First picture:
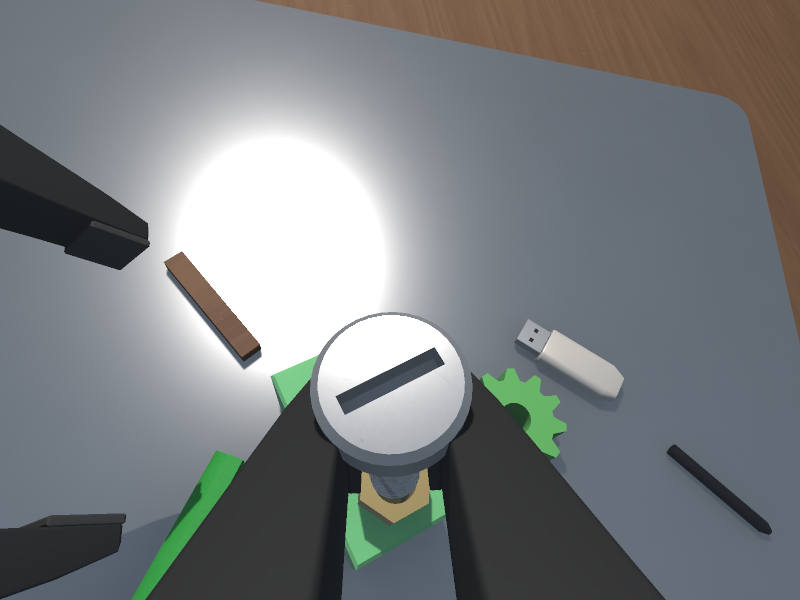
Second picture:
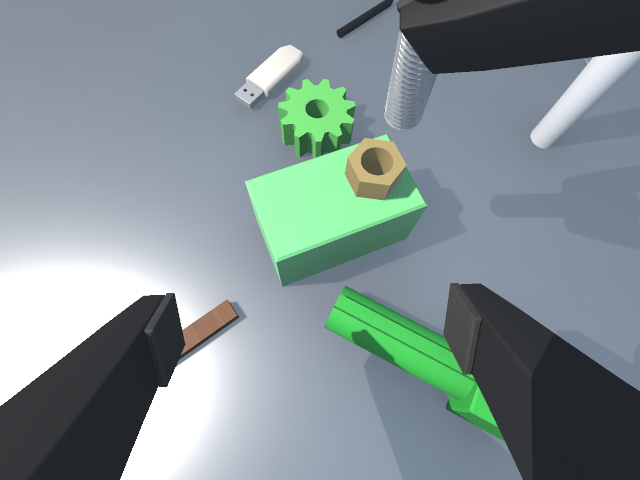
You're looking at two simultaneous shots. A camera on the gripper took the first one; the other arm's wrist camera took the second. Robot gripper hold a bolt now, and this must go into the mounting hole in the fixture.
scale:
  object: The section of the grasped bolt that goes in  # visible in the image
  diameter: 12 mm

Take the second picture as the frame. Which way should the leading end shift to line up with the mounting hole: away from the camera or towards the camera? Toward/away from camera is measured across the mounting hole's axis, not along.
Away

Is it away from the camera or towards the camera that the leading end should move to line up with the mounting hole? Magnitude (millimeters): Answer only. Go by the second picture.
Away, 3 mm

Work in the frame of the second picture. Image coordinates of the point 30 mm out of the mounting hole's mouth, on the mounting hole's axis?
(392, 109)

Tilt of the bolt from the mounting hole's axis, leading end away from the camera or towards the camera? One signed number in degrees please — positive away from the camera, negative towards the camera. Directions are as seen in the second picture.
8

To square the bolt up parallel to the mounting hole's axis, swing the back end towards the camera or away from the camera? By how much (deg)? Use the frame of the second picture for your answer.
Away, 8°

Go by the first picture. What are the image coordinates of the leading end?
(394, 473)

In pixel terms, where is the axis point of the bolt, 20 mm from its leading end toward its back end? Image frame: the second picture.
(414, 70)

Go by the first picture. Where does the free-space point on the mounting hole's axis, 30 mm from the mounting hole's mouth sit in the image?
(409, 464)

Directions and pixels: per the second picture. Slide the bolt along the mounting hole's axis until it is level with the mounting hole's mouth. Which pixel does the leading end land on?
(383, 170)

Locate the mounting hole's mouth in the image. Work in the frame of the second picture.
(377, 161)

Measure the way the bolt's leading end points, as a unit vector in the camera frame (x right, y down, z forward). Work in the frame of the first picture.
[0.00, 0.50, 0.87]

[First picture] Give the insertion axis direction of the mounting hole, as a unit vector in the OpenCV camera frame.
[-0.12, 0.44, 0.89]

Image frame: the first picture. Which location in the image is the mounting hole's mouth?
(395, 480)

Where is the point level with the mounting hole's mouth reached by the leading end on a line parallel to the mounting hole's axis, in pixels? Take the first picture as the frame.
(381, 489)

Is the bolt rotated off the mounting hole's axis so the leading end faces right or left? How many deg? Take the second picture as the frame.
Right, 2°

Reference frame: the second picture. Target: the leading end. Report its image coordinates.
(402, 114)

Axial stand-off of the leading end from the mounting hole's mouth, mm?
33 mm

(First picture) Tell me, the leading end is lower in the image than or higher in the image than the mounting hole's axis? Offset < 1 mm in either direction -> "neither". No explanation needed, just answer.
Lower

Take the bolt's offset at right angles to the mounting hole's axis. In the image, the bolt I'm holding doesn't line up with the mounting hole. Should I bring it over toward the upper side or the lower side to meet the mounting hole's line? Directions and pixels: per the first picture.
upper
